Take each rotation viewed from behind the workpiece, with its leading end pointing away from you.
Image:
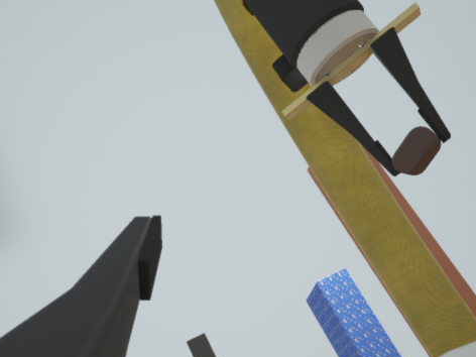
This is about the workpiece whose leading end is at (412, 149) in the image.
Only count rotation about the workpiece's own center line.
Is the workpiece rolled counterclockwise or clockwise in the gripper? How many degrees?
clockwise, 20 degrees
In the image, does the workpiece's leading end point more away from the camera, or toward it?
toward
